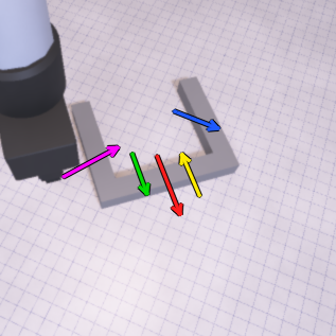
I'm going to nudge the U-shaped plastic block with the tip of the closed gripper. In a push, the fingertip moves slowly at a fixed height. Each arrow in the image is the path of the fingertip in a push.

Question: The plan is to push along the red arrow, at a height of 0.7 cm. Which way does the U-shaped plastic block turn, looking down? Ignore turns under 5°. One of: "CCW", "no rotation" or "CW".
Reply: no rotation
